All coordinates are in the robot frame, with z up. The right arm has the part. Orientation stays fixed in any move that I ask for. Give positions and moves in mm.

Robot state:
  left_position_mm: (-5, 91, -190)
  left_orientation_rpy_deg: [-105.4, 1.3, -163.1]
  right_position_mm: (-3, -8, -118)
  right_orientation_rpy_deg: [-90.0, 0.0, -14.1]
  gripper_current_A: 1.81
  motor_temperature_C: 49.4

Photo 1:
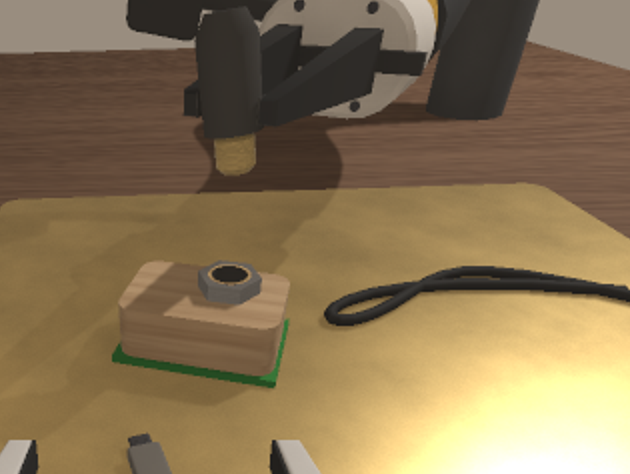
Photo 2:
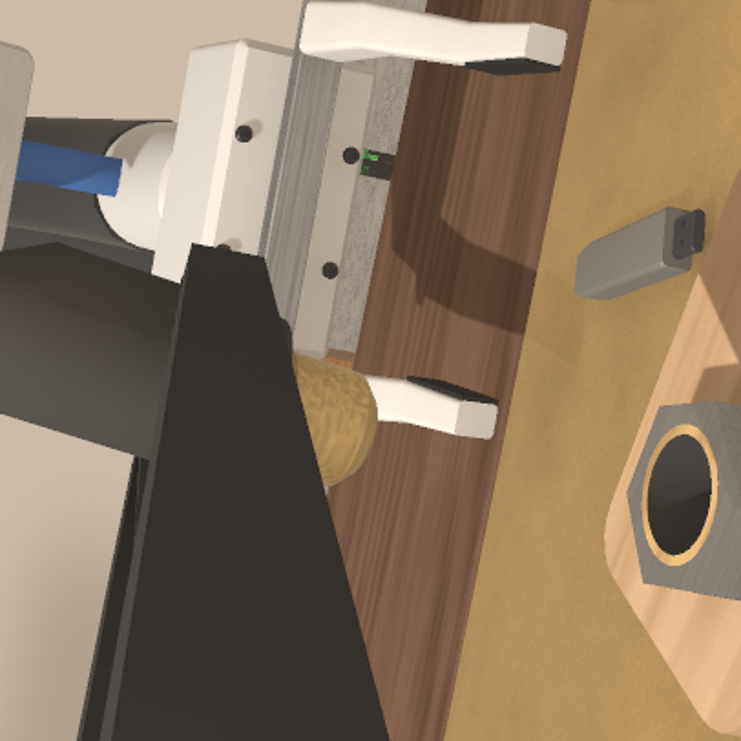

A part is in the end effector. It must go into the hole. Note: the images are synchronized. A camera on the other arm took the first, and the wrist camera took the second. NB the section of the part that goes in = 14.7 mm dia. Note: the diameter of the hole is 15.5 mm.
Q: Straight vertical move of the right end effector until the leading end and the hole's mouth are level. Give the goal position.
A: (-3, -8, -161)
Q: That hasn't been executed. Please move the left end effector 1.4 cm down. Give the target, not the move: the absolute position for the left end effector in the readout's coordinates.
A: (-5, 91, -204)
